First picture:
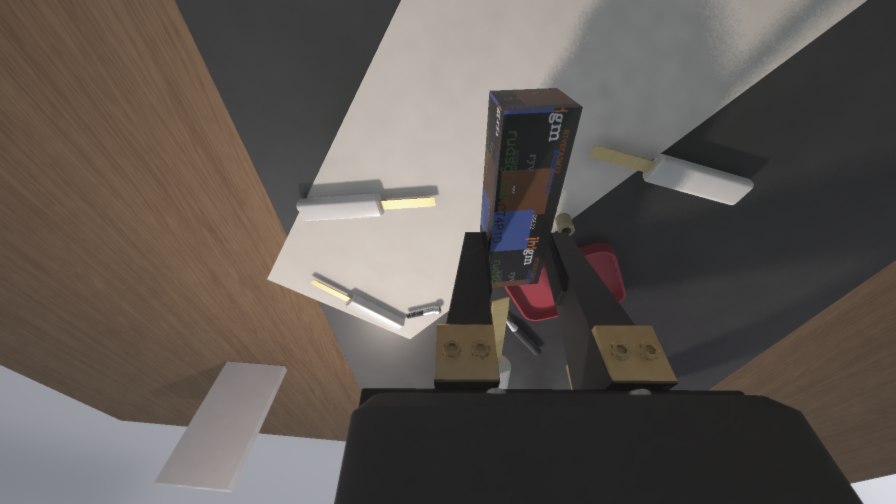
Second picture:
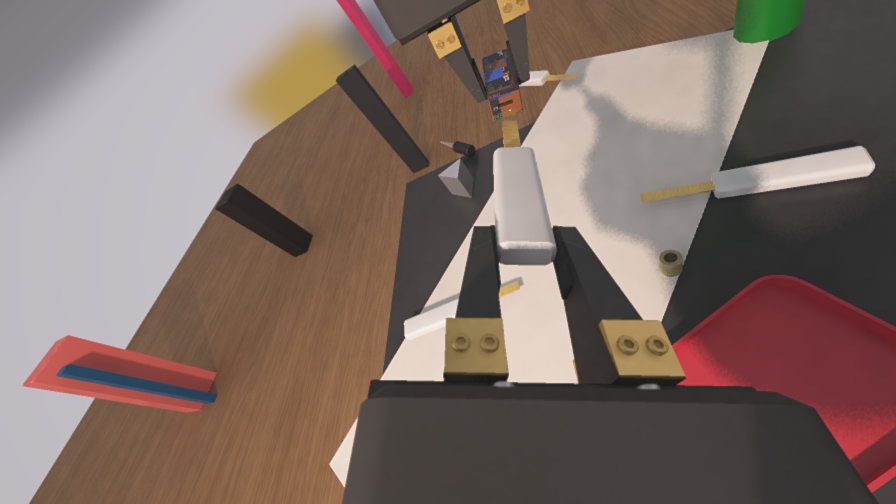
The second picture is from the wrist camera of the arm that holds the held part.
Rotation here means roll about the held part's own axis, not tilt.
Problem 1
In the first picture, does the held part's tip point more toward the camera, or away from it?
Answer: toward
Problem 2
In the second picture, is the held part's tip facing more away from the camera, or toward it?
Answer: away
